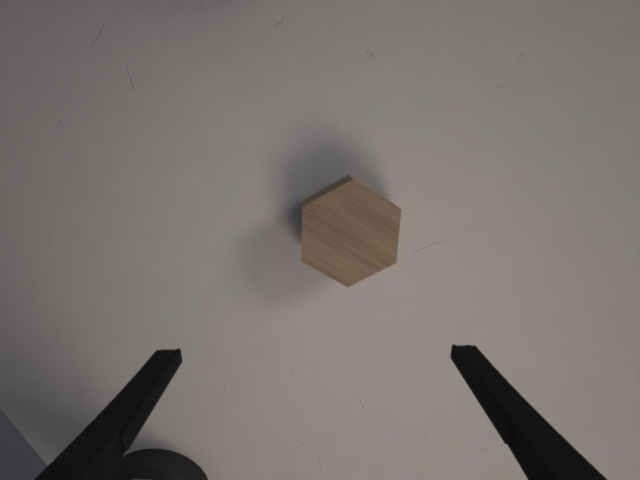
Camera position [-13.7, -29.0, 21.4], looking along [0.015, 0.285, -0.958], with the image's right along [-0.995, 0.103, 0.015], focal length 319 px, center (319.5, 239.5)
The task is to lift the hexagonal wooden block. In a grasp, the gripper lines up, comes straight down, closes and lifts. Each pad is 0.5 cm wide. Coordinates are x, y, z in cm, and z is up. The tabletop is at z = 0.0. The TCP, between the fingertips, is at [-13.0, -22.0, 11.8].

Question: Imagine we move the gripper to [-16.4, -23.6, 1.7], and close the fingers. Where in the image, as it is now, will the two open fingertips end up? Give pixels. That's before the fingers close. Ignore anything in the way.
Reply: [291, 227] and [438, 226]

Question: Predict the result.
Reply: It's held firmly, and lifts cleanly.
